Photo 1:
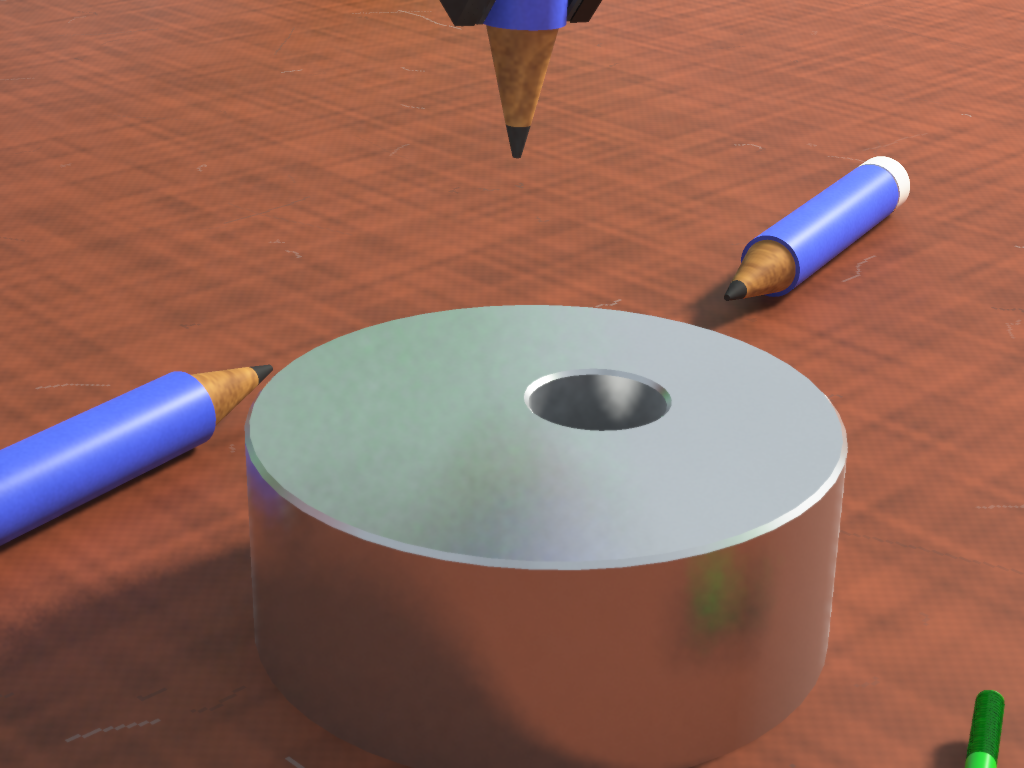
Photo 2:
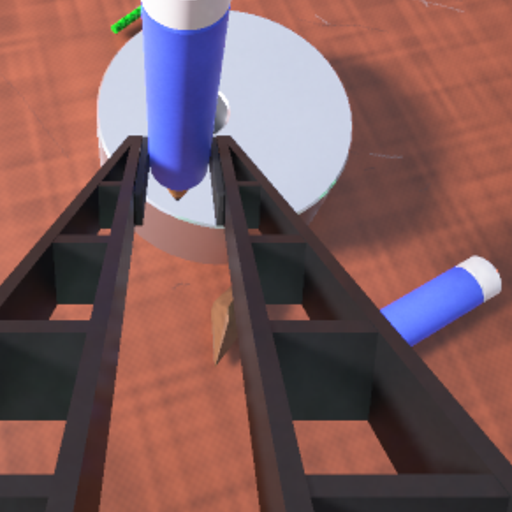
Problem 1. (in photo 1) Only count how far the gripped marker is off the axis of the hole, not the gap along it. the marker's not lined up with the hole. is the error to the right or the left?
to the left
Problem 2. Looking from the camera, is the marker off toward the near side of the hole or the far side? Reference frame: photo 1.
Far side
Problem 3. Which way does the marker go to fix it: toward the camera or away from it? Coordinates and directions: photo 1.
Toward the camera, 41.3 mm.
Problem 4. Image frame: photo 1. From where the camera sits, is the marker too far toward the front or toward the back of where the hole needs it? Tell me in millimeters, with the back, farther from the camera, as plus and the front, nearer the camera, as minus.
+41.3 mm
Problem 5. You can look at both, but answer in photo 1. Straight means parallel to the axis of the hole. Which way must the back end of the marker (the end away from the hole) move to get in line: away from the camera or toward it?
Toward it
